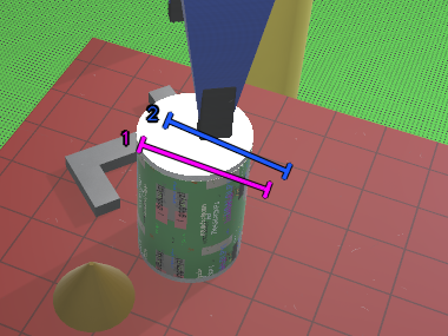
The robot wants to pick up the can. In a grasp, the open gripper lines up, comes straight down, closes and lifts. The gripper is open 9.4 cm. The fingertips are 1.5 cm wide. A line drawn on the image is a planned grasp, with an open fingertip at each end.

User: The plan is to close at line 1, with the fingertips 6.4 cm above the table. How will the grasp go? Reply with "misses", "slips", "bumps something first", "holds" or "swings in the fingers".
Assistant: holds
